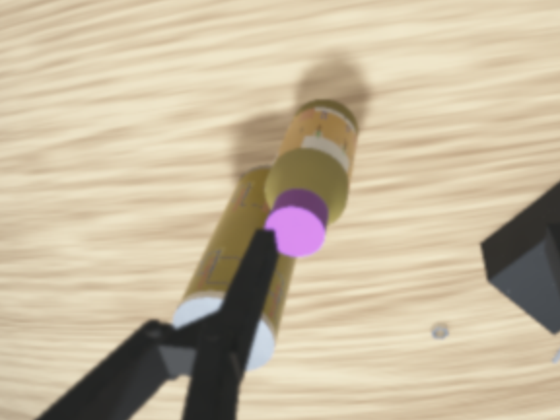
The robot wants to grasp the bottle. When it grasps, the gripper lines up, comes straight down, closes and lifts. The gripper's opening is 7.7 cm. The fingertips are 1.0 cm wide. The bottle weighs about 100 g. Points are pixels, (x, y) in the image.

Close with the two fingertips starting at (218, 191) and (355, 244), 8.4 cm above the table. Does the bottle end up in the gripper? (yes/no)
no
